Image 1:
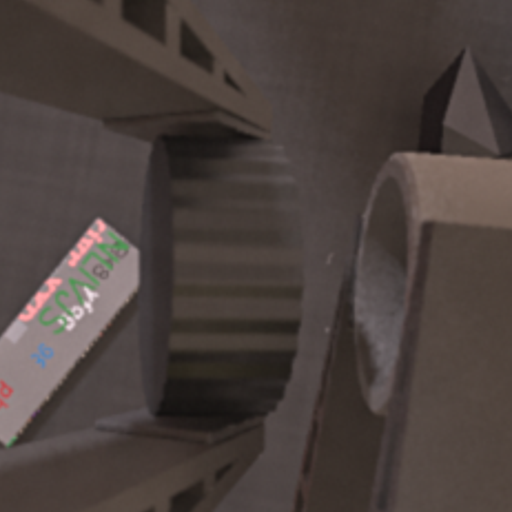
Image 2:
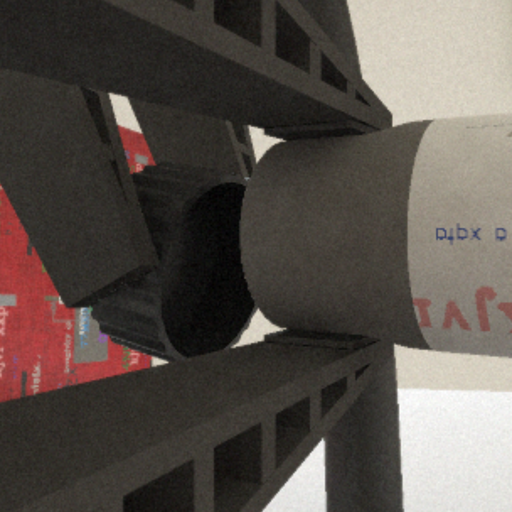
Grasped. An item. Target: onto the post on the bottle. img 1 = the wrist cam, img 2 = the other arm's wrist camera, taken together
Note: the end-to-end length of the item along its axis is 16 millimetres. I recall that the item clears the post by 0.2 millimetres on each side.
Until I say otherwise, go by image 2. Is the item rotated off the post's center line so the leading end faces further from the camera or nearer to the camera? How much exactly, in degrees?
Further, 2 degrees

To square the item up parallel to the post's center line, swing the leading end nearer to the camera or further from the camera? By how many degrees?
Nearer, 2 degrees

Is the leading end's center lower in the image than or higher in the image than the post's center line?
Lower

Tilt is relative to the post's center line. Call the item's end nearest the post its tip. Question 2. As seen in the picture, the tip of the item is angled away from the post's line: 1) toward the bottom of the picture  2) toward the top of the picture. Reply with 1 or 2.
1

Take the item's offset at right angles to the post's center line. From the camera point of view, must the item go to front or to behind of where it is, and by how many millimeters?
To behind, 0.8 mm

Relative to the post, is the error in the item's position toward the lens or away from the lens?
Toward the lens
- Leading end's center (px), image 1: [262, 277]
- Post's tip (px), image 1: [379, 283]
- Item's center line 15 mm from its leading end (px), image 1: [162, 275]
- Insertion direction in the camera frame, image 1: [1.00, 0.07, 0.00]
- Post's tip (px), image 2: [290, 234]
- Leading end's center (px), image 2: [220, 271]
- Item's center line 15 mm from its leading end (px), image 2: [162, 256]
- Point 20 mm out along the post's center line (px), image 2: [207, 234]
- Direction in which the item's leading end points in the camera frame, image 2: [0.90, 0.19, -0.40]
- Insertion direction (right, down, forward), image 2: [0.90, 0.00, -0.44]
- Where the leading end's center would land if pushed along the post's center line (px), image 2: [287, 273]
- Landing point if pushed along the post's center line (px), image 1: [368, 285]
